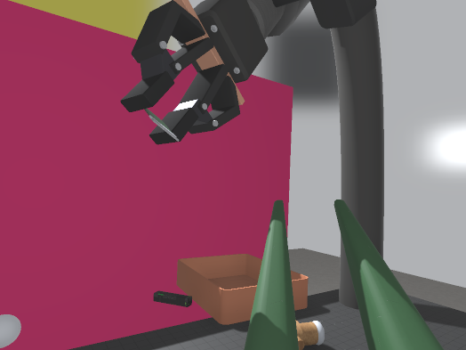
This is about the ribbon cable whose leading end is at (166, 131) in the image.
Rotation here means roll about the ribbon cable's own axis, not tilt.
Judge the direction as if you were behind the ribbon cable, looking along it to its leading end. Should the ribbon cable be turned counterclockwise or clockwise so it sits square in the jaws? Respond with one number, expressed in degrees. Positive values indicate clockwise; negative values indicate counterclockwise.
-12

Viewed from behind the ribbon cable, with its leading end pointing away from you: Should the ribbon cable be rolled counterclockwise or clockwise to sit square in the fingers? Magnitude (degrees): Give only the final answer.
counterclockwise, 12°

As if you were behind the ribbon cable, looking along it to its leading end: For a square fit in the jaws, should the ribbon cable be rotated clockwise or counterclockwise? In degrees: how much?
counterclockwise, 12°

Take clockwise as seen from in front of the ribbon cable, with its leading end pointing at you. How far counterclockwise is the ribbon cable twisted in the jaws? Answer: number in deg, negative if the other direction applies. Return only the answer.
12

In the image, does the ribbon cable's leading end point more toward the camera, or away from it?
toward
